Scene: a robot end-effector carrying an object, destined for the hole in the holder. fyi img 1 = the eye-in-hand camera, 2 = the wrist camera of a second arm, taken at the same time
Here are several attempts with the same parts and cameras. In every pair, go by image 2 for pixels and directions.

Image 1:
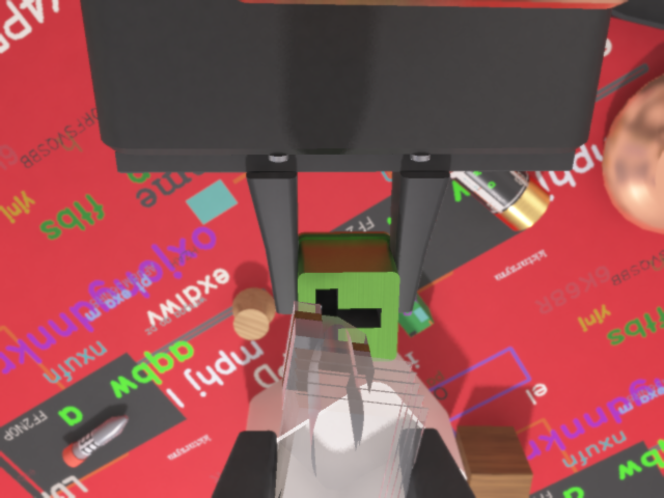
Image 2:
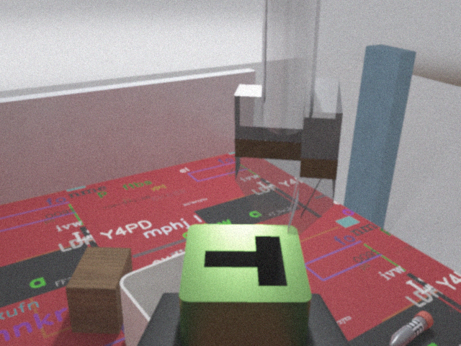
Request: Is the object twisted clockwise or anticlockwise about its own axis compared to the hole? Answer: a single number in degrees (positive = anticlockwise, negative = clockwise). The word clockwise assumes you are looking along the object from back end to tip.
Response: -10
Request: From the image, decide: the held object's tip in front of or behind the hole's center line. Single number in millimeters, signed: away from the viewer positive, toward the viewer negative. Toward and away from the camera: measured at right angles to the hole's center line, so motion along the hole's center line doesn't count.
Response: -6.3
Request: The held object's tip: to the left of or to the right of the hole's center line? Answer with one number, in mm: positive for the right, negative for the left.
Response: +7.2
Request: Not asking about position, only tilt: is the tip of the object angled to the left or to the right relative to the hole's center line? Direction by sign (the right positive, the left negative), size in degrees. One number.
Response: +1
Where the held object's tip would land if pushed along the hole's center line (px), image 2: [277, 281]

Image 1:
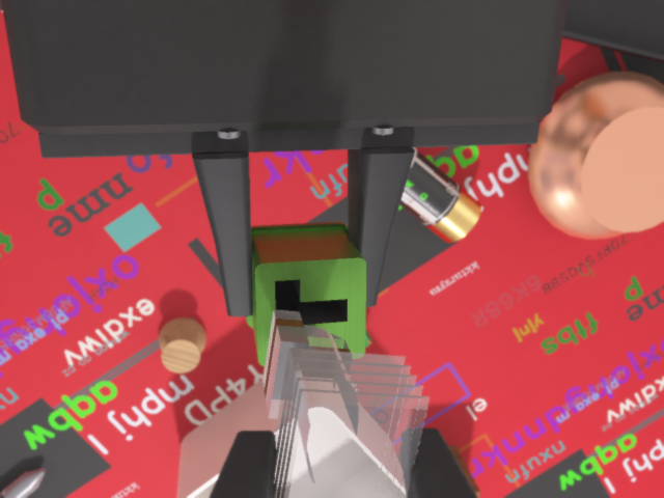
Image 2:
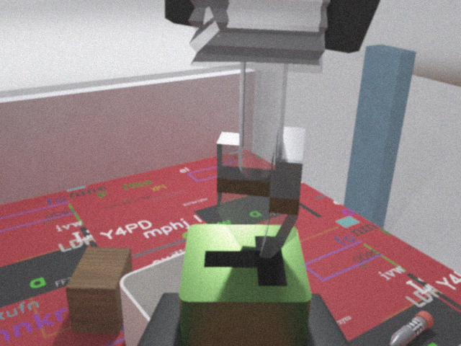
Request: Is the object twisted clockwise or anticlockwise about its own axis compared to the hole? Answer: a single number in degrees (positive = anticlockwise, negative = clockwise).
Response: -10
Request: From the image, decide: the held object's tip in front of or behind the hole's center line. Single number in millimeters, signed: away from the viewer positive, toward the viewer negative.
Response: +3.9
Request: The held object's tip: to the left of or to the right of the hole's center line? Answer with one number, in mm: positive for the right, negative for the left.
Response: +2.7
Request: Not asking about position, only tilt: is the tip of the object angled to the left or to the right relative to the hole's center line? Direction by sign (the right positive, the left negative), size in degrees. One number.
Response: 0
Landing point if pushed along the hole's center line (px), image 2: [256, 248]
